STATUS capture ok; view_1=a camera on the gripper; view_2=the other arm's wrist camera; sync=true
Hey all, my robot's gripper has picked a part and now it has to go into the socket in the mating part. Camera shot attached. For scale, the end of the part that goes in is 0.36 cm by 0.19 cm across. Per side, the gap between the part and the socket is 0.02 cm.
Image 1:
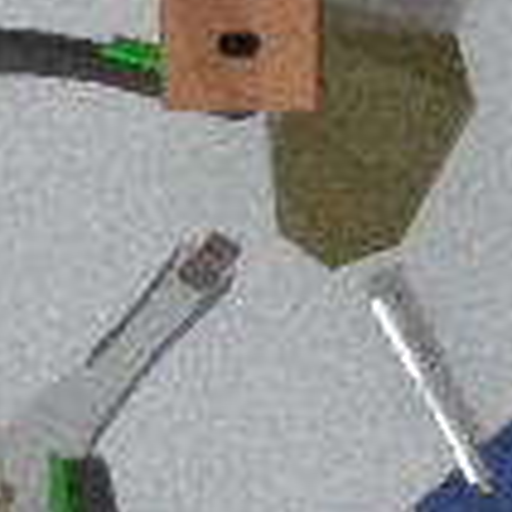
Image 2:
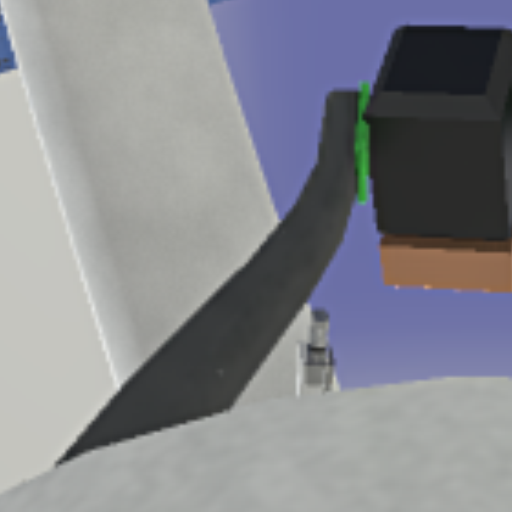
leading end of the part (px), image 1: (225, 244)
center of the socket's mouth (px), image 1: (238, 44)
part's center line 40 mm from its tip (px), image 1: (36, 456)
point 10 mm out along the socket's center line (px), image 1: (232, 72)
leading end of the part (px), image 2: (320, 314)
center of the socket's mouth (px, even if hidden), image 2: (461, 242)
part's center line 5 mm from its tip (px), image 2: (316, 356)
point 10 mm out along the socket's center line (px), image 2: (468, 312)
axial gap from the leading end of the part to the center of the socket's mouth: 10.9 mm
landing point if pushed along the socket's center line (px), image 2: (308, 239)
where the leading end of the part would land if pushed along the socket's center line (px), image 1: (232, 206)
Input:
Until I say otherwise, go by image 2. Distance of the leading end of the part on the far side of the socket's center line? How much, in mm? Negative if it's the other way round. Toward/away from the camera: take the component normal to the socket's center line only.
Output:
4.2
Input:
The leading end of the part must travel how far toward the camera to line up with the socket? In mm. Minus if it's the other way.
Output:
4.2
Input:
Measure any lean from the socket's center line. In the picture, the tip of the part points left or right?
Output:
right
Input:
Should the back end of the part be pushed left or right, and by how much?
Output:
Right, 12°
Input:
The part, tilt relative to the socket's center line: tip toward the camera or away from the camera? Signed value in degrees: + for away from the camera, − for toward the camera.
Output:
17
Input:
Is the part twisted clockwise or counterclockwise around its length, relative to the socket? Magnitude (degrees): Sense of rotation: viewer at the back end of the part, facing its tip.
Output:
Hard to tell from this view: somewhere between 40 degrees clockwise and 8 degrees clockwise. I'd look again from closer, or from another side.
